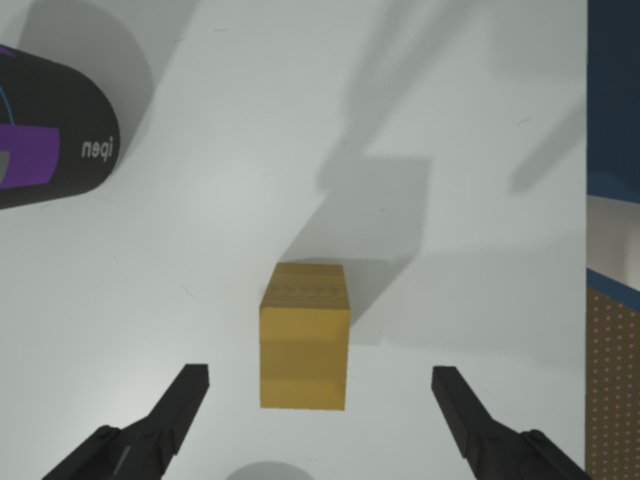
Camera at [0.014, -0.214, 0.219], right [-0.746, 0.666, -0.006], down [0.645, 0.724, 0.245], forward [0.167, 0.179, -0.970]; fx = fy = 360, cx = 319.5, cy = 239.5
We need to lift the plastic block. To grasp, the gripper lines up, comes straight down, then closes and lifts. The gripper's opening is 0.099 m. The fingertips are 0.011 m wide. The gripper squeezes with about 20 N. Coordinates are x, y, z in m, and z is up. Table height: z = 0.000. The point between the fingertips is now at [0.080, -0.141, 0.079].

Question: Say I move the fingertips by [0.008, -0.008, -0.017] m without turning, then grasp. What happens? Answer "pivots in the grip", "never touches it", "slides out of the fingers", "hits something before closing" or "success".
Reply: success

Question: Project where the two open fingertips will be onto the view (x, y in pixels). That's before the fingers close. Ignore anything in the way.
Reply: [196, 352] and [398, 353]

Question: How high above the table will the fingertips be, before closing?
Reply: 0.062 m
